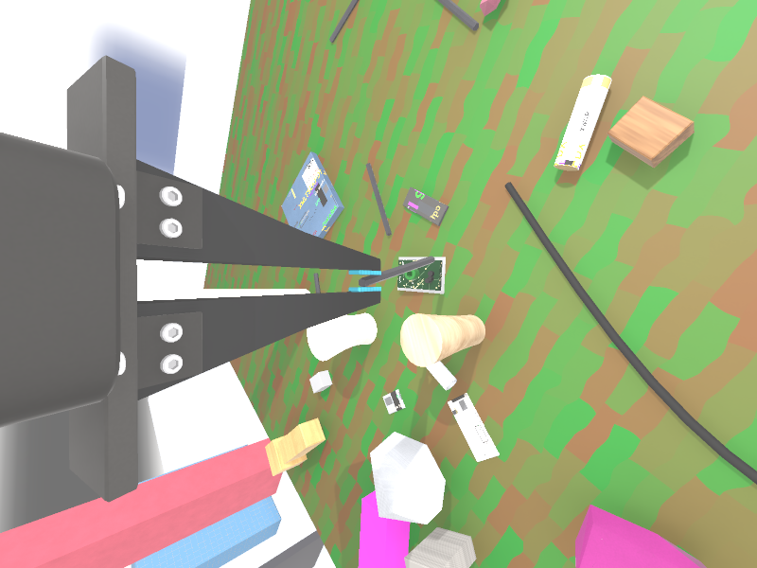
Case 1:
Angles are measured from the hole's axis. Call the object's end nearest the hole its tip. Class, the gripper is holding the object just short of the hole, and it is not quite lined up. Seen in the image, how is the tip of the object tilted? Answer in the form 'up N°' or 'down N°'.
up 12°

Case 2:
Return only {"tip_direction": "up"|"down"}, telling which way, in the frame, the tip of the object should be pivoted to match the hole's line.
{"tip_direction": "down"}

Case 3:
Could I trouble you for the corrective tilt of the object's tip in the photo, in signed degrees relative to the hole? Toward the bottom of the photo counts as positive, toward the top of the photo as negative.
+12°

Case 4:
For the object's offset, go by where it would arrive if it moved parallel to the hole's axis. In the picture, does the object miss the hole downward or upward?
It misses upward in the picture.

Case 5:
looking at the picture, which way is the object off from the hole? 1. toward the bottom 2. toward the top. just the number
2

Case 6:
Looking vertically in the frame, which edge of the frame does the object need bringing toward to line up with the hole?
The bottom edge

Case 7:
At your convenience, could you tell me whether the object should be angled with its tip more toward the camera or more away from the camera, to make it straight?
Toward

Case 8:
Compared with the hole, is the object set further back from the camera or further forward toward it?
Further forward
